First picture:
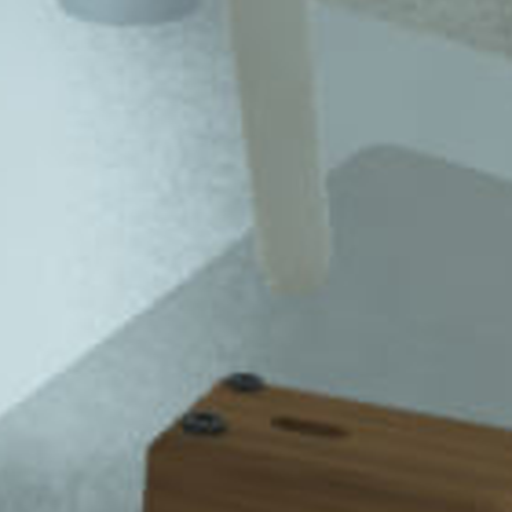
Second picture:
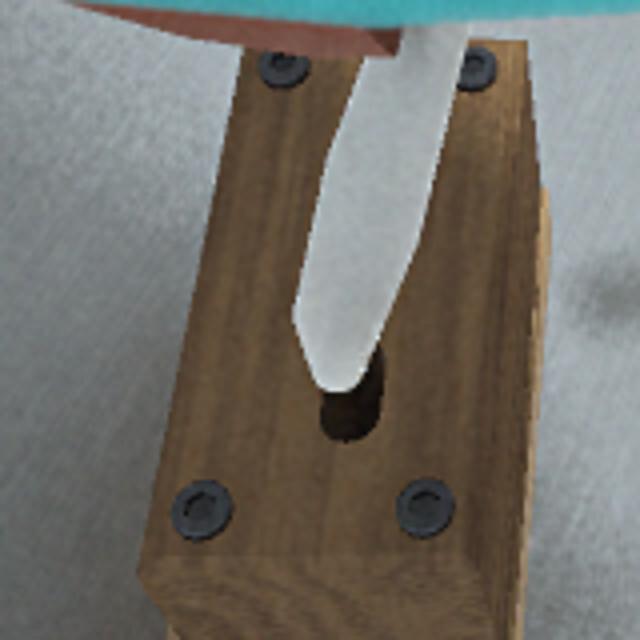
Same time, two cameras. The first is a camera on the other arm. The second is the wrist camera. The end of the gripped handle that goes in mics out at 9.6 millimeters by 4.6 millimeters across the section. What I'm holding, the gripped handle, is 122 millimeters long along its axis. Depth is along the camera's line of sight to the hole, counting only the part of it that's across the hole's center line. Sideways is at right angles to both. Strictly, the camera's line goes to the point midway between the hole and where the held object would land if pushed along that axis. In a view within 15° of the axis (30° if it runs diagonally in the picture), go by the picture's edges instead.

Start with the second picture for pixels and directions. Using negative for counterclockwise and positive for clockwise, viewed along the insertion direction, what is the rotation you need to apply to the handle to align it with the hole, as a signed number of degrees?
+25.7°
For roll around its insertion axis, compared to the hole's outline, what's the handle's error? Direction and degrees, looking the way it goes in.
Counterclockwise 25.7°
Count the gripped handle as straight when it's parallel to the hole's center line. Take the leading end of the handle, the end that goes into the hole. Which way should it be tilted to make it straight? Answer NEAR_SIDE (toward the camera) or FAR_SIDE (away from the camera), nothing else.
NEAR_SIDE
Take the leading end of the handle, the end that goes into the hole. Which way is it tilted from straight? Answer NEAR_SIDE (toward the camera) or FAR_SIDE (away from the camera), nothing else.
FAR_SIDE
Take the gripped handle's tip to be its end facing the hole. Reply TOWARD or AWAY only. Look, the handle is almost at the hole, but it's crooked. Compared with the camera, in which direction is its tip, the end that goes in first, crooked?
AWAY
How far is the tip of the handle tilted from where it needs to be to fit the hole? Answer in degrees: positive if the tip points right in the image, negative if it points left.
-7.2°
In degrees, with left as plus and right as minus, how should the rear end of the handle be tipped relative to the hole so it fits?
+7.2°
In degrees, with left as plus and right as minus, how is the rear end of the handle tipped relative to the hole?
-7.2°
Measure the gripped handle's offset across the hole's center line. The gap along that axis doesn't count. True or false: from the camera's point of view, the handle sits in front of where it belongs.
True
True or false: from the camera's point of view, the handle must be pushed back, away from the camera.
True
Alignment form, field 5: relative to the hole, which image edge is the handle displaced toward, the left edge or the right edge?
Left edge
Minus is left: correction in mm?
1.2 mm
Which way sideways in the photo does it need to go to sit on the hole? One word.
right
